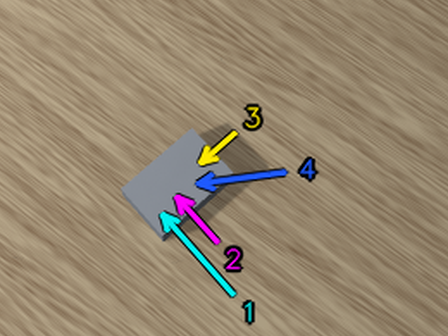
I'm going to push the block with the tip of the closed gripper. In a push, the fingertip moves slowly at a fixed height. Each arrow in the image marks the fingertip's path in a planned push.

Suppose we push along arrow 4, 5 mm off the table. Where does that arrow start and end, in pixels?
From (284, 172) to (198, 183)

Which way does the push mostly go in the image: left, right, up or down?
left

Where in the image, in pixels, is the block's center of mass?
(177, 184)

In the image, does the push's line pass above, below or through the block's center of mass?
Through it

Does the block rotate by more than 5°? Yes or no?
No
